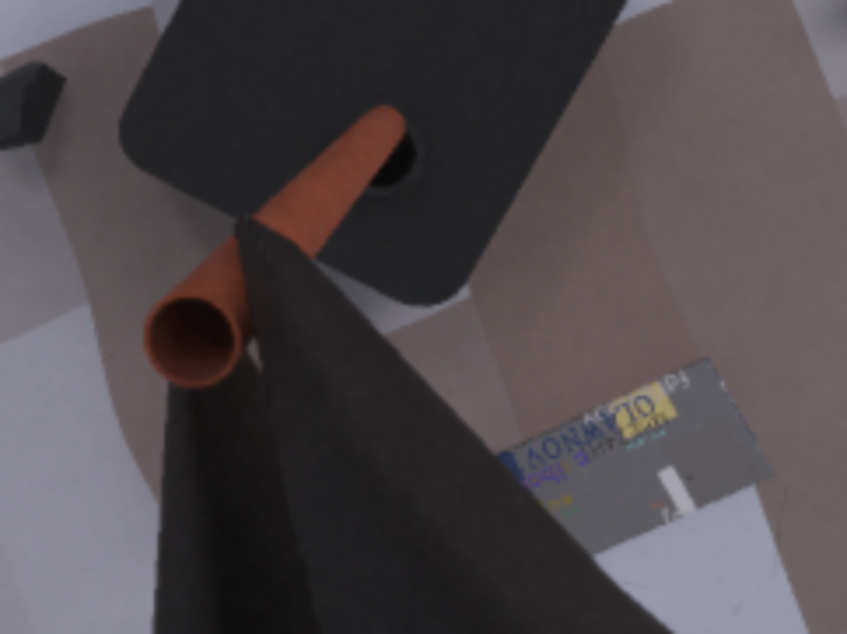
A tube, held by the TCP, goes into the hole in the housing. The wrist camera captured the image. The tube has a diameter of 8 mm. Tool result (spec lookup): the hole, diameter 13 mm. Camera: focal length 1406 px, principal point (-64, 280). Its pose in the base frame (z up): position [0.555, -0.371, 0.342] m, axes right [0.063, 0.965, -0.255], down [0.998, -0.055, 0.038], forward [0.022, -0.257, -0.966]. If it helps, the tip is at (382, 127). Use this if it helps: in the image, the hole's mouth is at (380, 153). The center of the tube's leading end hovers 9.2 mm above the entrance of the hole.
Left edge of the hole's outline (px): (346, 154)
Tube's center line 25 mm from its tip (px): (369, 141)
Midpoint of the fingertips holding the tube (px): (231, 271)
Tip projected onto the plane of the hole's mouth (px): (380, 130)
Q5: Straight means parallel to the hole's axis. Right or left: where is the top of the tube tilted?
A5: left
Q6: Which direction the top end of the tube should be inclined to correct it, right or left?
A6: It should be inclined to the right.
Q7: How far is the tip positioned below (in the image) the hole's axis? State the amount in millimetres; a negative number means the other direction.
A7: -4.6
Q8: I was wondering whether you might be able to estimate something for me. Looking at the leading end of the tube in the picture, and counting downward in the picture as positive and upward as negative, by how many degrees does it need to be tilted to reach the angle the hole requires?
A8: +9°
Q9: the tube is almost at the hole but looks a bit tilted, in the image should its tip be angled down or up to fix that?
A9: its tip should be angled down.
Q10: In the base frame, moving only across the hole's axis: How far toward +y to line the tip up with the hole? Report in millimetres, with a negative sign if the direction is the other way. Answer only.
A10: -0.1
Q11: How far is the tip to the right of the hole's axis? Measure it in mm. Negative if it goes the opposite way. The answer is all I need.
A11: -0.2
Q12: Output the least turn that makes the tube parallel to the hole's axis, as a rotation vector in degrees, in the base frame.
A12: [-8, -9, 0]
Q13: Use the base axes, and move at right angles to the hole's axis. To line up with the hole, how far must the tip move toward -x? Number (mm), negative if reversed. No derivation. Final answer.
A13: -4.6
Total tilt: 12°
